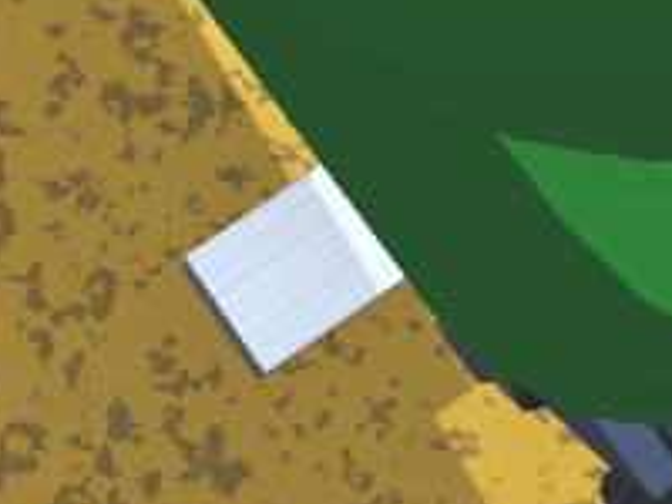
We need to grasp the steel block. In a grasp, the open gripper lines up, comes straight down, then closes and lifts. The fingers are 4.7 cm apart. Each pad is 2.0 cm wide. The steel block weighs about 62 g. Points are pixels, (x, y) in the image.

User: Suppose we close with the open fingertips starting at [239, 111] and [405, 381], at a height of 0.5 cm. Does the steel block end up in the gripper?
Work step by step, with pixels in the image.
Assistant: Way in: clear.
The fingers overlap it by 0.9 cm from their tips.
Width at the pads: 2.0 cm
Once gripped, the pads press on it head-on.
Weight: about 62 g
Center of mass: [299, 267], 0.6 cm horizontally from the middle of where it's gripped
The pads can hold that.
Answer: Yes
